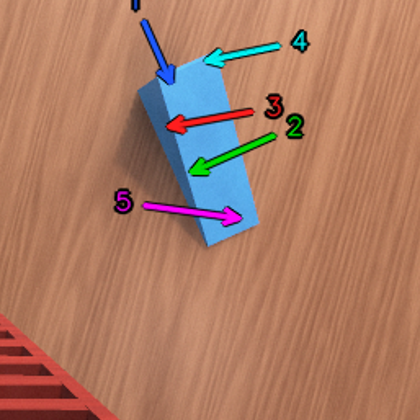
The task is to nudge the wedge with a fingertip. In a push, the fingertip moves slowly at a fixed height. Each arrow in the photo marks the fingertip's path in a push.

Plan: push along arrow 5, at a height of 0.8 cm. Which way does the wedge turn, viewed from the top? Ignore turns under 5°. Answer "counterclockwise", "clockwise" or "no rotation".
counterclockwise

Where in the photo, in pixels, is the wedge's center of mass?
(195, 131)

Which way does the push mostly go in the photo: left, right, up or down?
right

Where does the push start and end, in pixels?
From (145, 205) to (238, 218)
